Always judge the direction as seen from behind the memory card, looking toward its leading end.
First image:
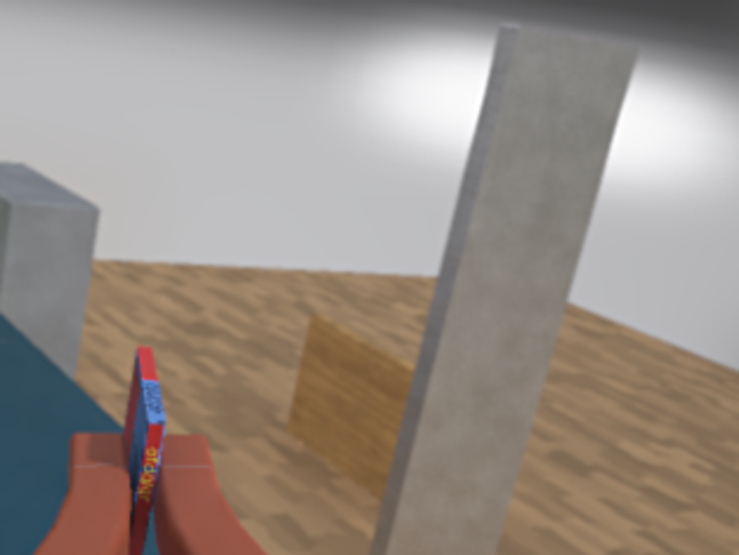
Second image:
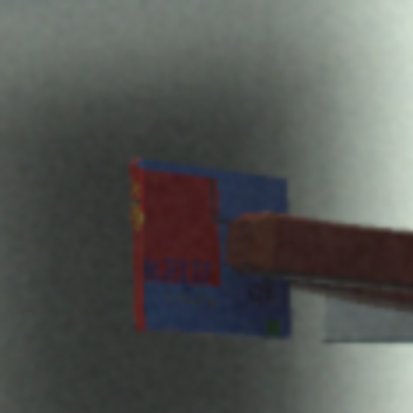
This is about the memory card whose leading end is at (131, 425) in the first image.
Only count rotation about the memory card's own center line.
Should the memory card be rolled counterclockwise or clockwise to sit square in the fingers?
Counterclockwise
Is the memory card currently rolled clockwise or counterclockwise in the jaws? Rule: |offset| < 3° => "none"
Clockwise
